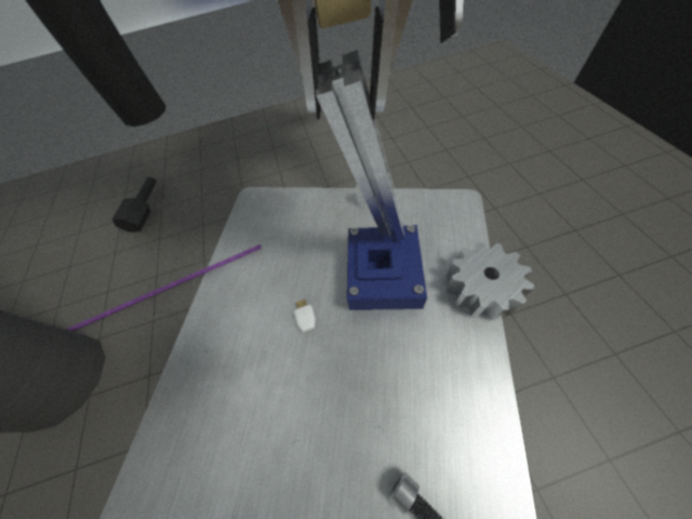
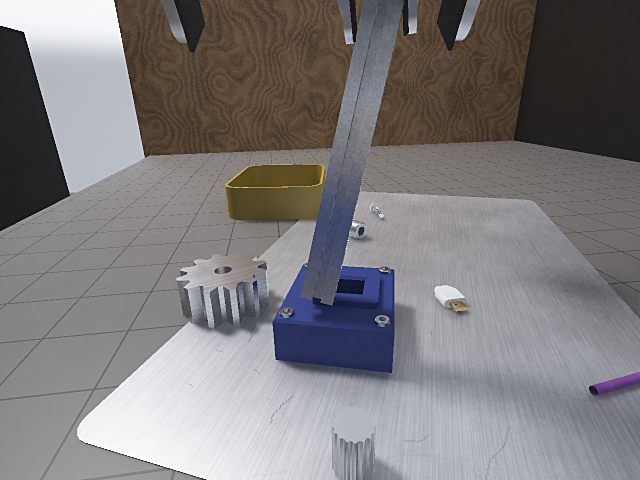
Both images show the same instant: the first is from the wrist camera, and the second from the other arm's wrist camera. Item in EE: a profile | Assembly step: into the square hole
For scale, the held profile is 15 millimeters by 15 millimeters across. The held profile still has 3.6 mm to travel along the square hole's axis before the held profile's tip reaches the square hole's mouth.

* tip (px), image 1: [393, 232]
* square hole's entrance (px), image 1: [379, 257]
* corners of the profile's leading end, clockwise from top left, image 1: [383, 225], [402, 221], [405, 239], [384, 242]
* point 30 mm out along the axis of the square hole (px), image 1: [378, 233]
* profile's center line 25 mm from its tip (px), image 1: [388, 216]
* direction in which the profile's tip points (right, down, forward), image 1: [0.31, 0.33, 0.89]
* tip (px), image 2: [318, 295]
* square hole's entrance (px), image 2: [348, 284]
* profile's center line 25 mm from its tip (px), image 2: [329, 245]
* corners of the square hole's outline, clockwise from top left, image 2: [335, 276], [365, 278], [362, 293], [330, 290]
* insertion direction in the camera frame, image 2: [0.02, 0.93, 0.37]
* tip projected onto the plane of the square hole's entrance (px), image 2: [318, 302]
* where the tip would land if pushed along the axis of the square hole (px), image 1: [393, 235]
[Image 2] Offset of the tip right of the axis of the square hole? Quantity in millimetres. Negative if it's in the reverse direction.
-15
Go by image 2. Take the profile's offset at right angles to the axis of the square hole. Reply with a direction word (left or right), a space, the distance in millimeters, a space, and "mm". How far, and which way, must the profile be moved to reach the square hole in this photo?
right 15 mm
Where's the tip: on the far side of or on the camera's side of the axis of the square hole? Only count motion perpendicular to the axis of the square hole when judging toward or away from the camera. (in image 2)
camera's side
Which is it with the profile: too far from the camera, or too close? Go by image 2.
Too close to the camera, 18 mm.
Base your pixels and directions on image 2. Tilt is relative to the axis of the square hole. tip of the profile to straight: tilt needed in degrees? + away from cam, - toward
+9°
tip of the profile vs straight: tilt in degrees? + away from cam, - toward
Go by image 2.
-9°
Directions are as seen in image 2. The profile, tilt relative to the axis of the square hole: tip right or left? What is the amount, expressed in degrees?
13° left
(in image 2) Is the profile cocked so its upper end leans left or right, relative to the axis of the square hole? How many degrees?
13° right
